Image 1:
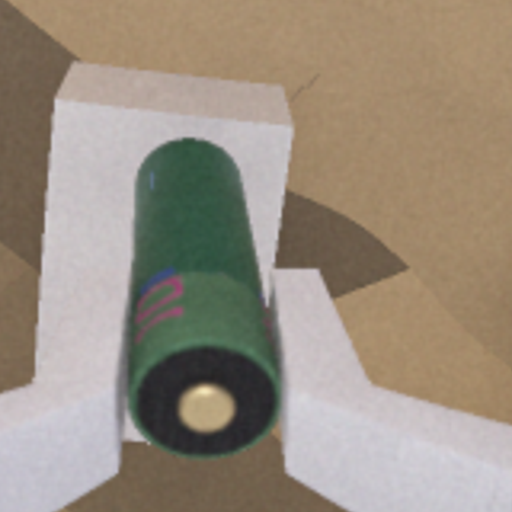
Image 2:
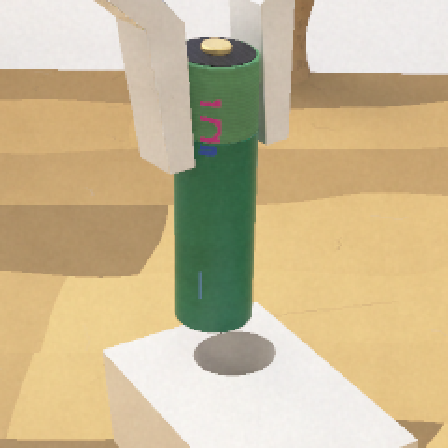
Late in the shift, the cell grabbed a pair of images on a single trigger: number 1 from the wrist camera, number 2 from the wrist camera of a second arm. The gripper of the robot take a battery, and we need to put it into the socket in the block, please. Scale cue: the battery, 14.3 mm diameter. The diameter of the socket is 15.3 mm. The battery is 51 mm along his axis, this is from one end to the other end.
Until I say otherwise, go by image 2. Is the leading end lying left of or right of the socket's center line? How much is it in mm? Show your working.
Leading end at [213, 313], socket at [234, 353]
Gap along the axis ≈ 5.7 mm
Pushed straight in, it lands at [215, 339]
Its miss has a component of 18.6 px left
Scale that way ≈ 5.37 px/mm
Offset = 18.6 / 5.37 = 3.5 mm
Final answer: Left, 3.5 mm

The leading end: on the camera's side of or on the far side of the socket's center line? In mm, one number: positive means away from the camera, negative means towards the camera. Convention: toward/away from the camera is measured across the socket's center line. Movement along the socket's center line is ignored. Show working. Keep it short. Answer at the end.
Image 2: leading end at [213, 313], socket at [234, 353]
Image 1: leading end at [188, 185], socket at [190, 211]
Let g be the gap along the axis, d the offset away from image 2's camera, and s the offset to the right in image 2
s ≈ -3.5 mm
In image 2 it looks 7.5 mm out along the axis: 0.84 g + 0.54 d = 7.5
In image 1 it looks -3.5 mm out along the axis: 0.38 g - 0.79 d + 0.48 s = -3.5
Solving: g = 5.7 mm, d = 5.0 mm
Final answer: 5.0

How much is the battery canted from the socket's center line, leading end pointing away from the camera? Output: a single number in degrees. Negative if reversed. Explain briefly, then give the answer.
Leading end at [213, 313]
50 mm back along its center line: [216, 51]
If it were straight, that would be at [195, 48]
The difference has a component of 2.8 px towards the camera
At about 2.08 px/mm, that's 2.8 / 2.08 = 1.3 mm
Its tail end leans asin(1.3 / 50) = 1° that way, so its leading end points away from the camera
Final answer: 1

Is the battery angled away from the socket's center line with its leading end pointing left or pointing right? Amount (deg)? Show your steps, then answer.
Leading end at [213, 313]
50 mm back along its center line: [216, 51]
If it were straight, that would be at [195, 48]
The difference has a component of 20.8 px right
At about 6.21 px/mm, that's 20.8 / 6.21 = 3.3 mm
Its tail end leans asin(3.3 / 50) = 4° that way, so its leading end points left
Final answer: Left, 4°
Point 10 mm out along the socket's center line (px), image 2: [232, 306]
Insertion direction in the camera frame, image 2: [-0.01, 0.81, 0.58]
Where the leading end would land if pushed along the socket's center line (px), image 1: [189, 171]
